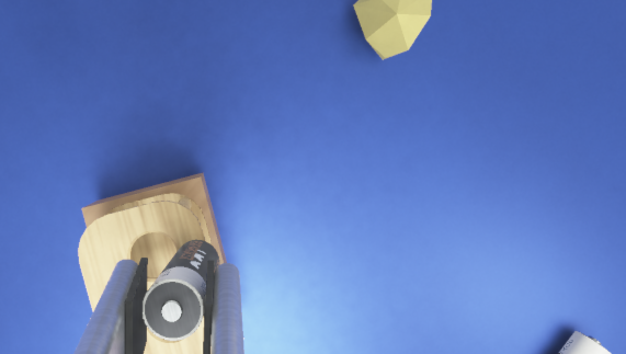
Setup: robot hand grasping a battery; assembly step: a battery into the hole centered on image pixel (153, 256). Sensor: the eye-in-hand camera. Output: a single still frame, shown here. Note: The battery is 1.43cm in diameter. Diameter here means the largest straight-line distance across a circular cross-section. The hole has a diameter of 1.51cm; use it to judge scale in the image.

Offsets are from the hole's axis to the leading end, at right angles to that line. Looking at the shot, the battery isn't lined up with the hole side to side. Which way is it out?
Right
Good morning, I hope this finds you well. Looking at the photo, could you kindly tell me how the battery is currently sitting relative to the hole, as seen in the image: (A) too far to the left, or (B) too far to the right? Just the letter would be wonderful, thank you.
B
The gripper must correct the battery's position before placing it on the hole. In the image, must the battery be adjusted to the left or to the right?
To the left
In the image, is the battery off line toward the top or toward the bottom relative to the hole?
Toward the bottom
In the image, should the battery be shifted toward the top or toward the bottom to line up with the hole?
Toward the top
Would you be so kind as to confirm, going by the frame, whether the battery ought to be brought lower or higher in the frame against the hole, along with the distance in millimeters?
Higher, 2 mm
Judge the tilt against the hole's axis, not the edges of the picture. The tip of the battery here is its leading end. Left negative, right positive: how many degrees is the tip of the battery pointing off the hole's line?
4°
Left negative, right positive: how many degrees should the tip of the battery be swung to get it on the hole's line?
-4°
